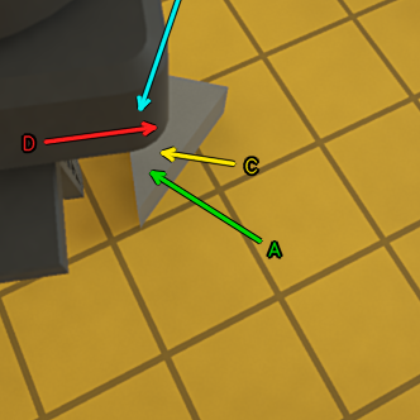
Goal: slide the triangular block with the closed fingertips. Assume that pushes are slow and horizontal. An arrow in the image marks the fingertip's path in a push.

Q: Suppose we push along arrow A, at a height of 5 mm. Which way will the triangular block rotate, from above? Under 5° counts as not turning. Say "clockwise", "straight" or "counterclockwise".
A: clockwise
